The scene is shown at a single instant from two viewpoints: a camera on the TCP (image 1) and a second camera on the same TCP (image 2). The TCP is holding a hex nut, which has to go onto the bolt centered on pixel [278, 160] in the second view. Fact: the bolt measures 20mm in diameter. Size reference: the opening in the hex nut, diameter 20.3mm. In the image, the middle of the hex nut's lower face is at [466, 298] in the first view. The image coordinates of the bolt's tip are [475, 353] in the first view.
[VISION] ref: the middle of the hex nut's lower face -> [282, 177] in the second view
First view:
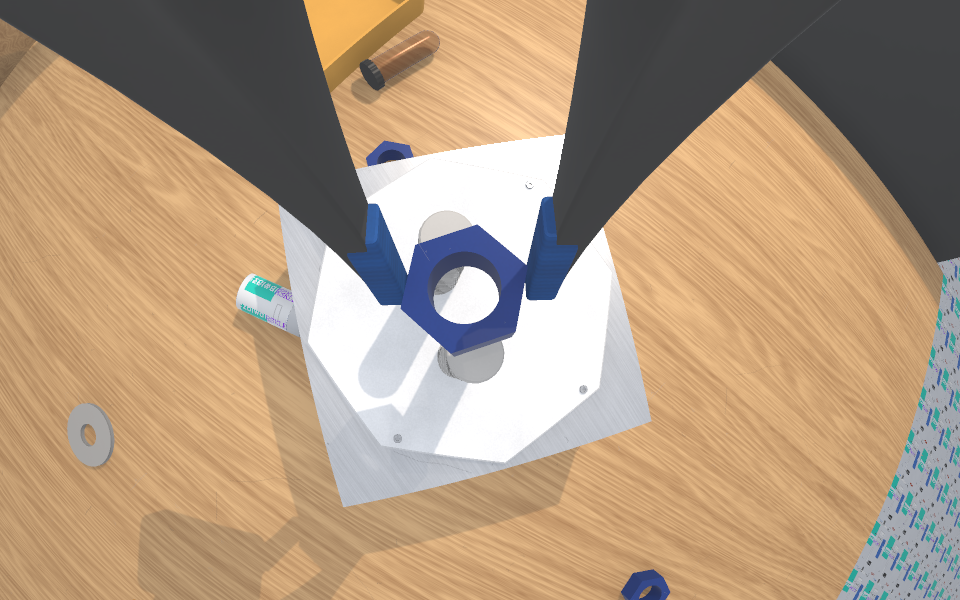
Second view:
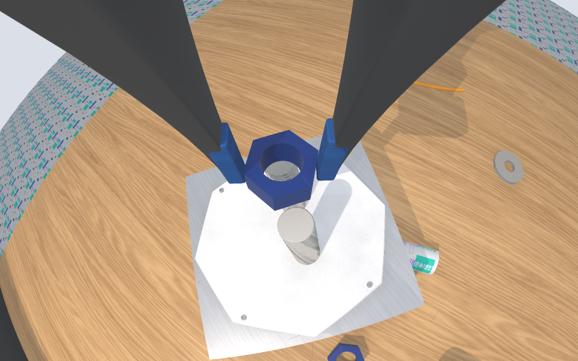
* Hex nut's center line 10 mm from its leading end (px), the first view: [465, 292]
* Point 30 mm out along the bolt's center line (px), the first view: [490, 350]
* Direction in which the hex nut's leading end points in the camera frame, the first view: [0.01, 0.15, 0.99]
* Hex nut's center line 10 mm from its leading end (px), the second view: [281, 168]
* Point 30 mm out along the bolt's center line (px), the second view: [267, 128]
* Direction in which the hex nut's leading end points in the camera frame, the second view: [0.02, 0.42, 0.91]
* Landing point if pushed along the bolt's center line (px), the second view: [285, 185]
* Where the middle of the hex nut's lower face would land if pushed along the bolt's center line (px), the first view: [463, 302]

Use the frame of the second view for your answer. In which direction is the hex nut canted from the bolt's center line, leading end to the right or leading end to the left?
Left

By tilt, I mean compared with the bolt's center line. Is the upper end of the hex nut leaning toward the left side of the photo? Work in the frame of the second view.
No

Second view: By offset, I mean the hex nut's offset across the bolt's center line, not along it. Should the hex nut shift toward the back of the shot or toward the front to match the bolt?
Toward the back

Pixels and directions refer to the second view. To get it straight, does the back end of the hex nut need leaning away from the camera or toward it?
Away from the camera

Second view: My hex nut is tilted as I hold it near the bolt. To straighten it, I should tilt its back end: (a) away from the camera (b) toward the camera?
a
